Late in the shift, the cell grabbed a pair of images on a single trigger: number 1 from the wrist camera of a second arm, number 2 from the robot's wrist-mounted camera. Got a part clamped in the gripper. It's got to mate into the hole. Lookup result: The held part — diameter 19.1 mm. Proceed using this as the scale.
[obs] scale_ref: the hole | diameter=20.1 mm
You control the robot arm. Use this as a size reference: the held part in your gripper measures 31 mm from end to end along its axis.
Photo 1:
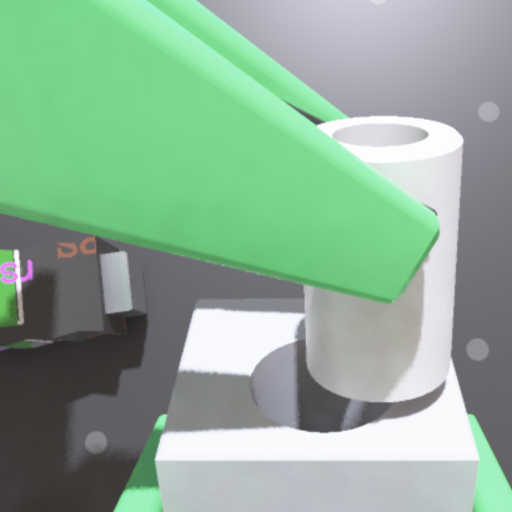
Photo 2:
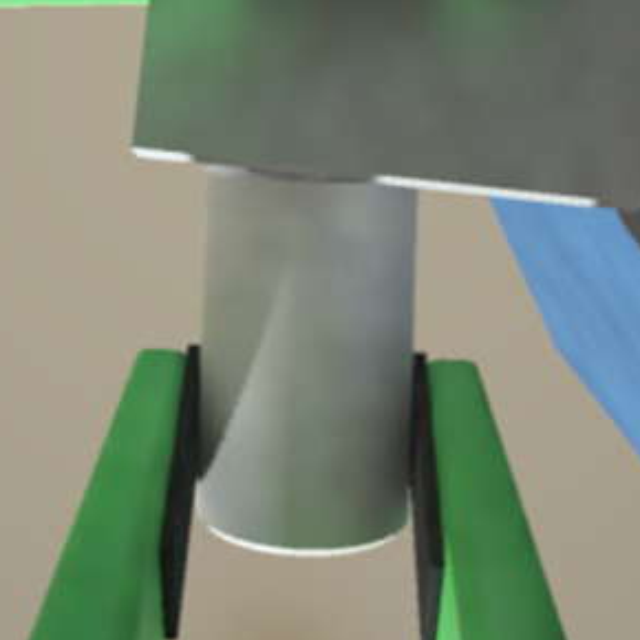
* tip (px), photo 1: (377, 360)
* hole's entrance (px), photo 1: (323, 381)
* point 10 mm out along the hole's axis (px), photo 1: (323, 319)
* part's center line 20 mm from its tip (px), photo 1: (379, 221)
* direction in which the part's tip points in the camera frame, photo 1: [0.04, 0.92, 0.40]
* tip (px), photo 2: (311, 171)
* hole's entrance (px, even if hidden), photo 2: (309, 149)
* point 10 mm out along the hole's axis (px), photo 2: (295, 267)
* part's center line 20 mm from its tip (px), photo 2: (305, 393)
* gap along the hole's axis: 2.6 mm
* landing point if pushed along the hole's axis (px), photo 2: (314, 142)
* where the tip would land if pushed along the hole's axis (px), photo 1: (377, 375)
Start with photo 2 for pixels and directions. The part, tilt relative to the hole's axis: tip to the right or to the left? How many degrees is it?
5° left
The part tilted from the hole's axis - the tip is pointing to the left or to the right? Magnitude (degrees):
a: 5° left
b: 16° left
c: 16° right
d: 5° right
a
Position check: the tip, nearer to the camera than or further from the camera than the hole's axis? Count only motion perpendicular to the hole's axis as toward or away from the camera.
further
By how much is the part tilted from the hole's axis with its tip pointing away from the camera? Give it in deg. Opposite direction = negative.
1
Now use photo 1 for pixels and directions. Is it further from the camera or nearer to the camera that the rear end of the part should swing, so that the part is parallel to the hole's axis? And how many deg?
5° nearer
